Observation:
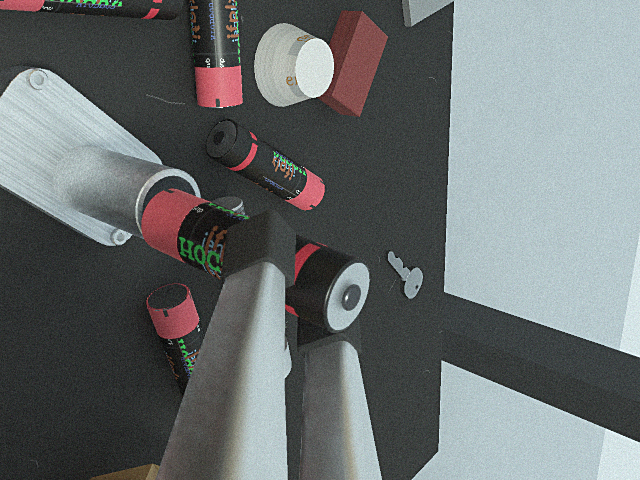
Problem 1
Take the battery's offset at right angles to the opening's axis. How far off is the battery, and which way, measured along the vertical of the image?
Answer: 3.4 mm toward the bottom
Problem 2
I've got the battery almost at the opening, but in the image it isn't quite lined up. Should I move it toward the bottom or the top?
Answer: top
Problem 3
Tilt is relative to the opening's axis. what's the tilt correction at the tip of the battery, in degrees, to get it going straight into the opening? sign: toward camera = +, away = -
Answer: -6°
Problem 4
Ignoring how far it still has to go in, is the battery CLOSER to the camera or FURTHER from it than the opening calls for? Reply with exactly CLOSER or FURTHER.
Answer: CLOSER
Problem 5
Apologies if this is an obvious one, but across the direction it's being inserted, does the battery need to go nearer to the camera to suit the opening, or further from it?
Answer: further
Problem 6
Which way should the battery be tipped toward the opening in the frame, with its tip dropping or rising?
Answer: dropping
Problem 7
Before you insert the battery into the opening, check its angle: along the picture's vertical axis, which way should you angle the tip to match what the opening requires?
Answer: Down
